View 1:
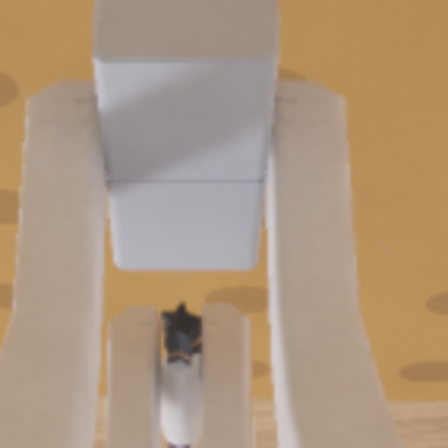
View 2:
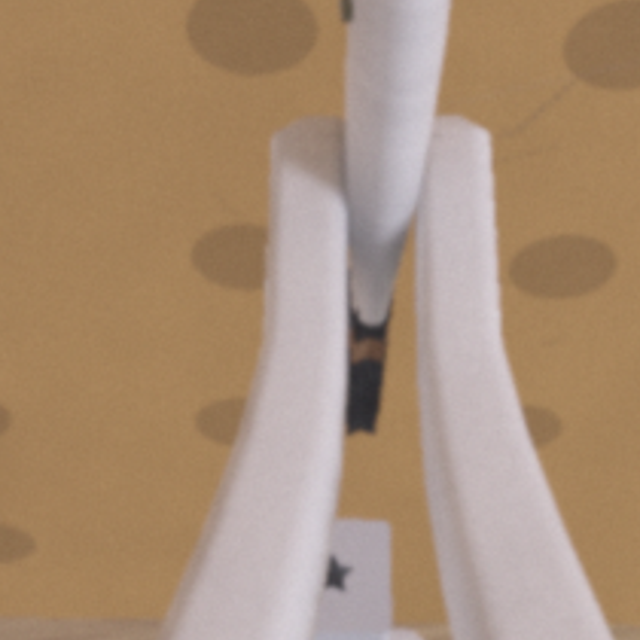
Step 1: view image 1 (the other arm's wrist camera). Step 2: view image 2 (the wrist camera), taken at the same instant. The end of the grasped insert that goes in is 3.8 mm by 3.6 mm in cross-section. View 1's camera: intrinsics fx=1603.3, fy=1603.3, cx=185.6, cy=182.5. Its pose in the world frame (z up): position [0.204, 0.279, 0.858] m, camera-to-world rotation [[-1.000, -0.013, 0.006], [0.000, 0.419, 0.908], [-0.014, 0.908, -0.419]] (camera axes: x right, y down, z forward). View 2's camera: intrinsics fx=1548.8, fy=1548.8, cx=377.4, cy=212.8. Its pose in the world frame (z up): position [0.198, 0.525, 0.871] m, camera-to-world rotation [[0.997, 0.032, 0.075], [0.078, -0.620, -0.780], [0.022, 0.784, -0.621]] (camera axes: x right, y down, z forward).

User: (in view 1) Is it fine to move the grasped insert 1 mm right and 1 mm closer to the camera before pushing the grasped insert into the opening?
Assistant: No. Swing the grasped insert's tail end 9 degrees closer to the camera, pivoting on its tip. Turn it 8 degrees clockwise, as seen from its tail end. Then make that move, and push it straight in.
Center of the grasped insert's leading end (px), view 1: (180, 320)
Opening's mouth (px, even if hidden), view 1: (186, 202)
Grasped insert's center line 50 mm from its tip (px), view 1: (184, 408)
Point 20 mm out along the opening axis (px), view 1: (186, 299)
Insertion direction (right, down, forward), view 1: [0.00, -0.44, -0.90]
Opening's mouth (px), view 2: (332, 574)
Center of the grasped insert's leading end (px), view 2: (358, 421)
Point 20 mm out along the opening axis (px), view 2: (345, 473)
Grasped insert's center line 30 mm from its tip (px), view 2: (385, 136)
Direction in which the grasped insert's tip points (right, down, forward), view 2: [-0.07, 0.72, 0.69]
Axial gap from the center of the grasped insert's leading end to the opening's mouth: 27 mm
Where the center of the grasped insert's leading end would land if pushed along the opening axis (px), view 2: (338, 565)
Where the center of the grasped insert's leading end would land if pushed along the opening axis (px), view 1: (178, 192)
